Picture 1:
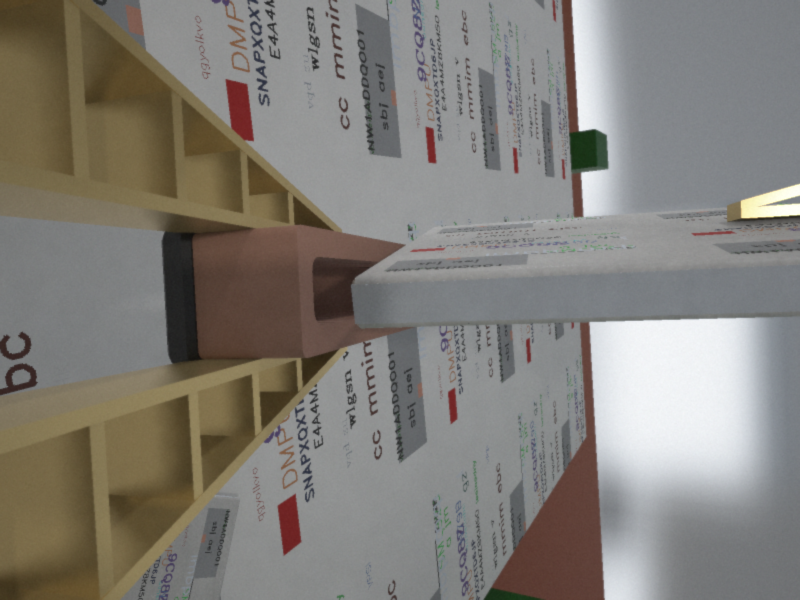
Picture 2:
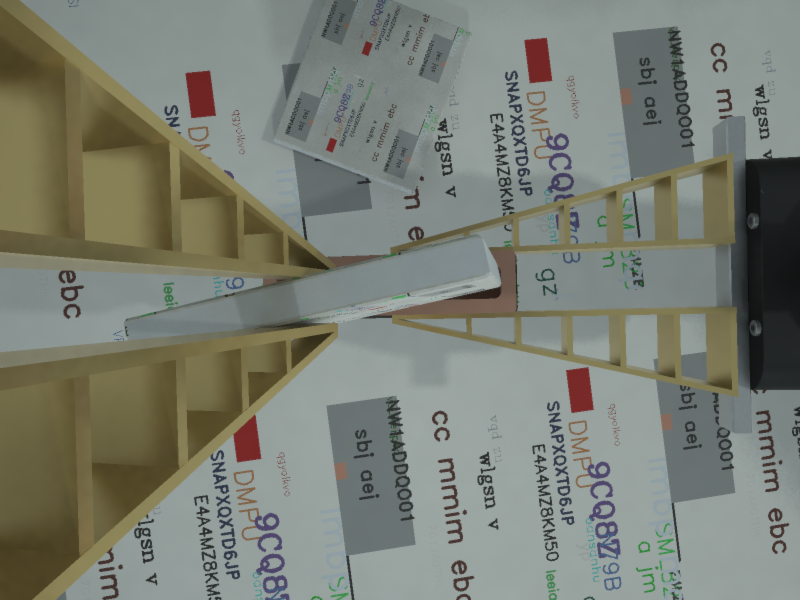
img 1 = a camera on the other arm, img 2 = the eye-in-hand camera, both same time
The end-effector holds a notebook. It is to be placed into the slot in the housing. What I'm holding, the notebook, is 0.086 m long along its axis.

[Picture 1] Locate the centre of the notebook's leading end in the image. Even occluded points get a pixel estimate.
[404, 264]
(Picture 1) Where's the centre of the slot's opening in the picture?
[388, 287]
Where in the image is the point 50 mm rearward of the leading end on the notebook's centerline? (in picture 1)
[653, 251]
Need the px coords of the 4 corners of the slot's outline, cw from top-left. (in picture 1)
[311, 256], [430, 266], [431, 305], [314, 325]
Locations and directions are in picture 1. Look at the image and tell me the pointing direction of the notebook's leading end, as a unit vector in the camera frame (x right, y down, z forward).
[-0.97, 0.04, 0.24]
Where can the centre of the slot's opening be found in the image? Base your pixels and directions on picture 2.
[386, 285]
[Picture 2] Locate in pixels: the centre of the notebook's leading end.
[388, 299]
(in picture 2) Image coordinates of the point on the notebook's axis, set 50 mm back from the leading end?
[346, 299]
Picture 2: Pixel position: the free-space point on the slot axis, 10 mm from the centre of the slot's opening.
[381, 284]
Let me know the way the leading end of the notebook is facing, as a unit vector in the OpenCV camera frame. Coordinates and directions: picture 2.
[0.19, -0.01, 0.98]
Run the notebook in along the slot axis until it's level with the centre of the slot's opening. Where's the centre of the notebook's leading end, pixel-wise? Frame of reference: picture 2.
[390, 299]
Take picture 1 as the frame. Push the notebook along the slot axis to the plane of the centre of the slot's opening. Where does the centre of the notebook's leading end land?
[385, 265]
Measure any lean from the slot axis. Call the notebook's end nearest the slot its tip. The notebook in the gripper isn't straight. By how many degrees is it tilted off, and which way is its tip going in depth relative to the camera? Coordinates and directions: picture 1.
3.1°, tip toward the camera
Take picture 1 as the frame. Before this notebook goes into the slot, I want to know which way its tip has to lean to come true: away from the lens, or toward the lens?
Away from the lens
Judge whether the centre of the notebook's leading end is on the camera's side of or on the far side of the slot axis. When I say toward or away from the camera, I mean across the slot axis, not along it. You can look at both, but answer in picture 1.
camera's side
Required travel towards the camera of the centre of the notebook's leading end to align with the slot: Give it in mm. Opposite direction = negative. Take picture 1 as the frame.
-1
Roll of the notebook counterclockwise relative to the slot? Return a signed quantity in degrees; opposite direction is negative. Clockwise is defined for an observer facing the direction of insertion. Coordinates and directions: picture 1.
11.2
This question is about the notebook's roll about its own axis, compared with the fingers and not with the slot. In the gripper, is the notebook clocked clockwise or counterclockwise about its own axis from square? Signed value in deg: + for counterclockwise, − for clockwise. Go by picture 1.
11.2
